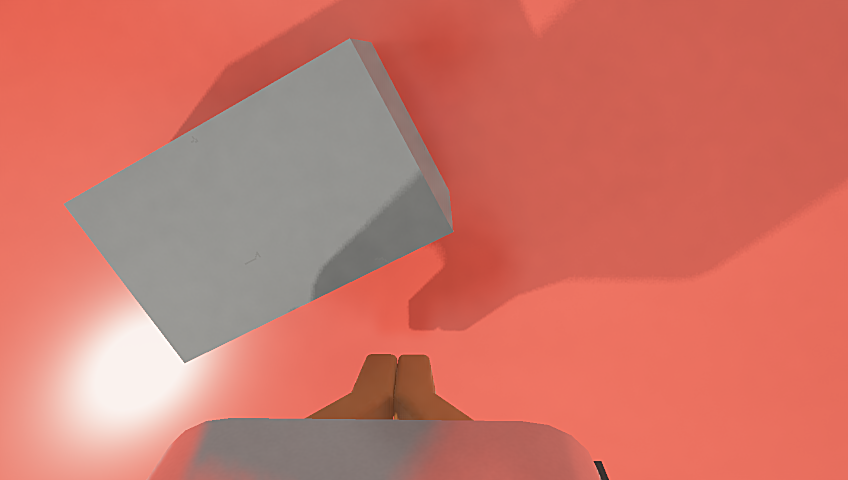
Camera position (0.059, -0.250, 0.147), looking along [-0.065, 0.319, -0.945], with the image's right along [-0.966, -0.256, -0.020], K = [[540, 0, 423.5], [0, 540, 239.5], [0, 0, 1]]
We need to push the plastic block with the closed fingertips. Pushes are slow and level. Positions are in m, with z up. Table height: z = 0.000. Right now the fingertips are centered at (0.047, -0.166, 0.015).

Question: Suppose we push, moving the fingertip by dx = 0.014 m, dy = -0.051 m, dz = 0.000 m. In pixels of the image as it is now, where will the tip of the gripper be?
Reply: (393, 186)

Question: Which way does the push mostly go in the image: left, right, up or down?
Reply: up

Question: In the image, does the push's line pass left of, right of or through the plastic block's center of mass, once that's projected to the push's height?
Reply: Right of it

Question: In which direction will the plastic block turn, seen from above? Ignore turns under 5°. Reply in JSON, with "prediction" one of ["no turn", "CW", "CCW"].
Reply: {"prediction": "CCW"}

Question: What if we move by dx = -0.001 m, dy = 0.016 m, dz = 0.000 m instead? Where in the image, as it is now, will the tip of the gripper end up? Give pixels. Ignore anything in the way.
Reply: (387, 417)

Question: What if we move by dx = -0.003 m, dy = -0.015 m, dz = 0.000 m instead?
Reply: (423, 327)

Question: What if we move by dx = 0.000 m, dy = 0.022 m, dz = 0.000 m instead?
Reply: (380, 432)
